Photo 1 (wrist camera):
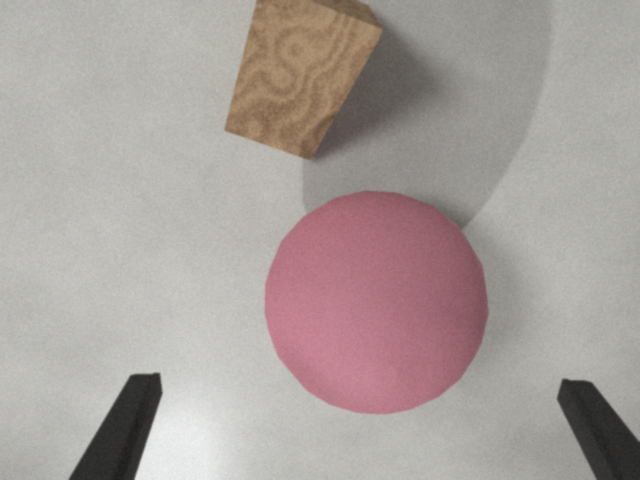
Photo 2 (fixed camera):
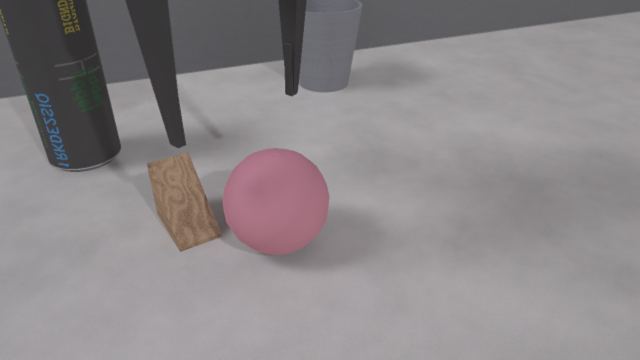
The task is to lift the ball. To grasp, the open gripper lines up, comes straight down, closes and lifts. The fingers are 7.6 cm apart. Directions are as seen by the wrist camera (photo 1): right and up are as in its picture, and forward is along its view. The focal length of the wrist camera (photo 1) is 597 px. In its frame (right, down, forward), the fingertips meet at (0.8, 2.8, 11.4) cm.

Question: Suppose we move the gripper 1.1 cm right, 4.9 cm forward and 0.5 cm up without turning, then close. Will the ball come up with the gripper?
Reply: Yes.

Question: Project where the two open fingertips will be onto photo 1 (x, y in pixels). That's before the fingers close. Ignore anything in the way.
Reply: (249, 322) and (526, 326)

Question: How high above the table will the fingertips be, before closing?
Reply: 3.6 cm

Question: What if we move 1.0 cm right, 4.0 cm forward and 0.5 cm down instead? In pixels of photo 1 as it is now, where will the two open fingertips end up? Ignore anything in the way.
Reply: (241, 365) and (535, 369)

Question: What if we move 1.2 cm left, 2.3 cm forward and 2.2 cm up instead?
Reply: (135, 263) and (466, 269)

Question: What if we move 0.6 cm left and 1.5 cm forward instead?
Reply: (152, 366) and (504, 371)

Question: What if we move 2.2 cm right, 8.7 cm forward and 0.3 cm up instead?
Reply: (294, 311) and (519, 315)

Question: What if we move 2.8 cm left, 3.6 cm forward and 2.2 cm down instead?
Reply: (87, 435) and (389, 439)
